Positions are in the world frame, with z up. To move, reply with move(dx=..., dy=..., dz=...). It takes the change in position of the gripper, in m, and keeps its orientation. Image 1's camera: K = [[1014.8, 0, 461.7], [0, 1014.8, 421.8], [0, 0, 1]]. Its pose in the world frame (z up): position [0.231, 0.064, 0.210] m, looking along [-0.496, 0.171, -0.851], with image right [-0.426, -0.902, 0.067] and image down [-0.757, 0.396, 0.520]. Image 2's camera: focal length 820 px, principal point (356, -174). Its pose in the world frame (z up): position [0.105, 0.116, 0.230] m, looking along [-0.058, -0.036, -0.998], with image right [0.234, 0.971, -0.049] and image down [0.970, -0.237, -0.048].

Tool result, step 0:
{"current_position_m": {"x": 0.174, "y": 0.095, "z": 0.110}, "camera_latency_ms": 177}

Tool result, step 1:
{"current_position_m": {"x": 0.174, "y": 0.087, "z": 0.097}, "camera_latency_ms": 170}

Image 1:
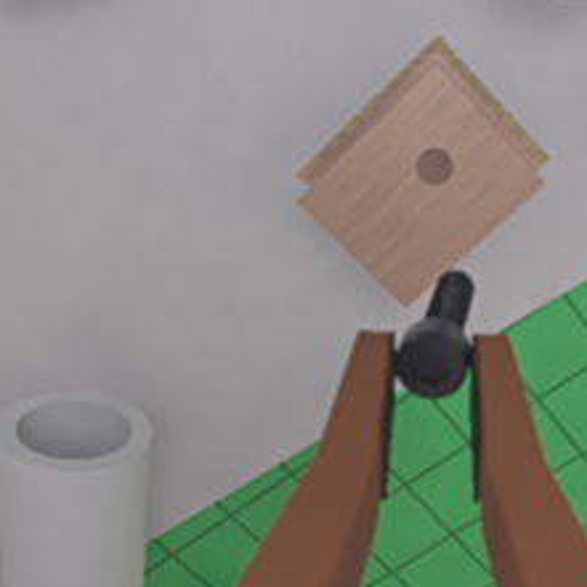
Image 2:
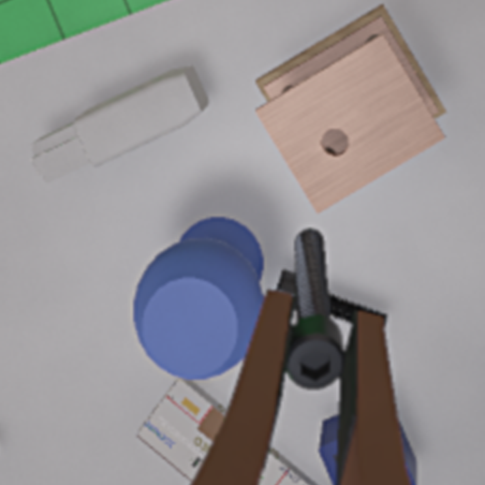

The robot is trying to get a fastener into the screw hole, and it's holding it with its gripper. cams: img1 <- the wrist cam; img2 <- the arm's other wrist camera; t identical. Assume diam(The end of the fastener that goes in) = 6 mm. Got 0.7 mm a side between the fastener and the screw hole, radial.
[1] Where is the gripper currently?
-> {"x": 0.174, "y": 0.087, "z": 0.097}
